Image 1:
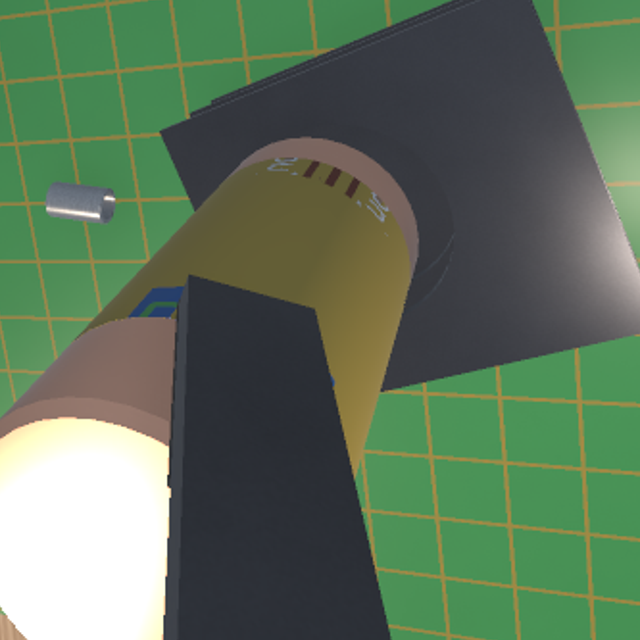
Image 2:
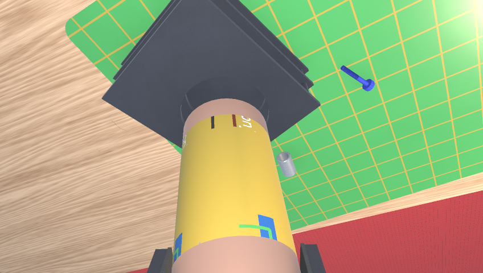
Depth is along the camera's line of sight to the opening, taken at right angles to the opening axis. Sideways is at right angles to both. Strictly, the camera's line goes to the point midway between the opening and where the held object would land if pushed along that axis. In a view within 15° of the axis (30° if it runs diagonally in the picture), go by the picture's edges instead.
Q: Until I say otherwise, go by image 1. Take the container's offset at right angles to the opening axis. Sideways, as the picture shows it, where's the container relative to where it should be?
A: Too far left
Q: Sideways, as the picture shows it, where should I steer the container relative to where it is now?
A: Further right
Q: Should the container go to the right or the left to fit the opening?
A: It should go to the right.
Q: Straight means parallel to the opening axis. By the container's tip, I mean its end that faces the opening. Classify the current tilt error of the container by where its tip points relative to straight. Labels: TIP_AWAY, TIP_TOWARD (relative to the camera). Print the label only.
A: TIP_TOWARD
